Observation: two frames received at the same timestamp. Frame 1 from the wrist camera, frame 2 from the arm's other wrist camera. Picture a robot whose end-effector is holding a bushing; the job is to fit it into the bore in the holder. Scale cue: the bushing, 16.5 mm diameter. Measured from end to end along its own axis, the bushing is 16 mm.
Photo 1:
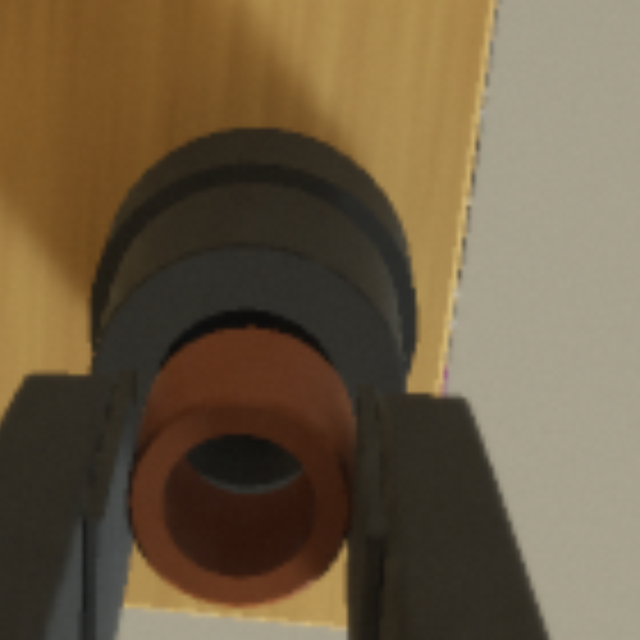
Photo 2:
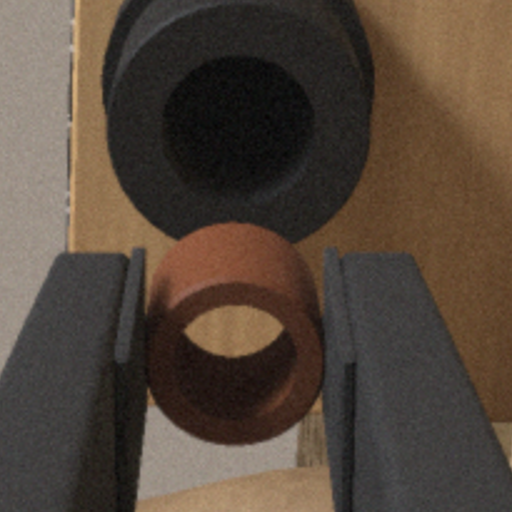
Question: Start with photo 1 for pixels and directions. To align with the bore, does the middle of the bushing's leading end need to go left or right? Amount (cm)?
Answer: 0.0 cm

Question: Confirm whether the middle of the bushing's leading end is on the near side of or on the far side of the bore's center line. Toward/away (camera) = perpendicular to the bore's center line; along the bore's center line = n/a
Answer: near side

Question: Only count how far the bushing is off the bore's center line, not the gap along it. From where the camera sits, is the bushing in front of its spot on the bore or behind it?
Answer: in front

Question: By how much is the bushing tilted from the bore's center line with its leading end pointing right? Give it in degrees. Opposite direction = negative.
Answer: 1

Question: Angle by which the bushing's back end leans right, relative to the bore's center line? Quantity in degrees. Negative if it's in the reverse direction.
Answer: -1
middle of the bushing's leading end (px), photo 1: (248, 428)
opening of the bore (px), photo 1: (247, 399)
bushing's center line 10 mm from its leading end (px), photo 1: (243, 475)
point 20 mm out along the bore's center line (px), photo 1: (240, 478)
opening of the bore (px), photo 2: (238, 131)
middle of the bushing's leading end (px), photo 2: (233, 303)
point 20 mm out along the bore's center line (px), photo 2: (238, 180)
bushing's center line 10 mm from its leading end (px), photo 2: (234, 339)
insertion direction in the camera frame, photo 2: [0.00, -0.31, 0.95]
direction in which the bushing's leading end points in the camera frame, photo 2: [-0.02, -0.31, 0.95]
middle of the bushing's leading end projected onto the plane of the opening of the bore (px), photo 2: (233, 208)
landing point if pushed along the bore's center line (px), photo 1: (258, 306)
